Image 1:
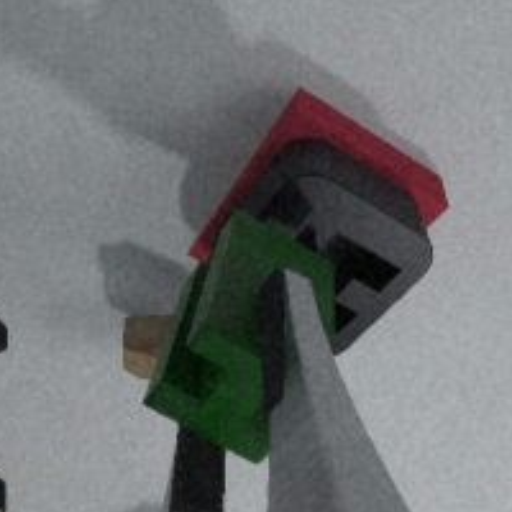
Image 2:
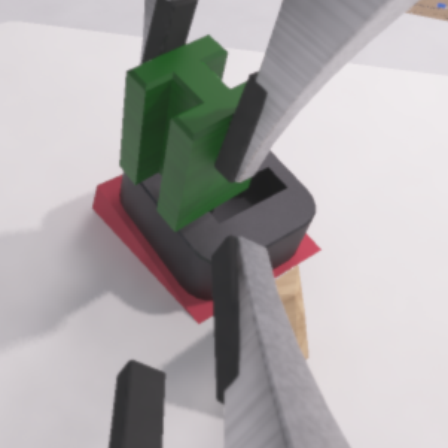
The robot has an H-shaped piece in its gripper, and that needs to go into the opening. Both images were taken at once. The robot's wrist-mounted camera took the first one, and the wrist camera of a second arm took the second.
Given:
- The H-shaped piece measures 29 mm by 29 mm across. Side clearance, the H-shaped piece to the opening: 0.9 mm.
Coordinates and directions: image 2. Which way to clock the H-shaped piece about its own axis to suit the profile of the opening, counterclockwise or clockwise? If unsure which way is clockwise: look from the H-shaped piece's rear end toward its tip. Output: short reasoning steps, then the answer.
Across its tip, its midline runs from (157, 151) to (209, 208)
Matched to the opening, that would run from (159, 150) to (208, 209)
So it's rolled about 3° counterclockwise
=> clockwise
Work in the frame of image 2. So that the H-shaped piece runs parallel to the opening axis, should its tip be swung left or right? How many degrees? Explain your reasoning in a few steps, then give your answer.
Tip at (182, 179)
30 mm back along its center line: (195, 115)
If it were straight, that would be at (200, 112)
The difference has a component of 3.9 px left
At about 3.55 px/mm, that's 3.9 / 3.55 = 1.1 mm
Its rear end leans asin(1.1 / 30) = 2° that way, so its tip points right
=> left, 2 deg
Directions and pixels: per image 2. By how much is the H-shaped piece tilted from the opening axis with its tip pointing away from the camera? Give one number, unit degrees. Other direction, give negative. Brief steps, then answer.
If it were straight, the H-shaped piece would be seen about 40° from end-on
It's seen about 37° from end-on
Its rear end leans 40 - 37 = 3° toward the camera, so its tip points away from the camera
=> +3
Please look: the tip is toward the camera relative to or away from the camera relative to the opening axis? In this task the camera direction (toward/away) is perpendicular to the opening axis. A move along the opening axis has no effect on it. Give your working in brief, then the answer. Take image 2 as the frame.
Image 2: tip at (182, 179), opening at (226, 173)
Image 1: tip at (257, 270), opening at (326, 279)
Let g be the gap along the axis, d the offset away from image 2's camera, and s the offset to the right in image 2
s ≈ -13.2 mm
In image 2 it looks -6.1 mm out along the axis: 0.67 g + 0.74 d + 0.03 s = -6.1
In image 1 it looks -17.9 mm across the axis (right is positive): 1.0 d + 0.01 s = -17.9
Solving: g = 11.1 mm, d = -17.8 mm
=> toward
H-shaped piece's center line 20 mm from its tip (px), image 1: (248, 321)
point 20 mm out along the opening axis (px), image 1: (329, 328)
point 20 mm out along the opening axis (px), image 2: (239, 133)
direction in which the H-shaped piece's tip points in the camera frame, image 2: [-0.10, 0.66, 0.74]
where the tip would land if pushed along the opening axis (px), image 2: (177, 200)
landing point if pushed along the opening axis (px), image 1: (259, 245)
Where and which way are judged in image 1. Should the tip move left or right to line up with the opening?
right
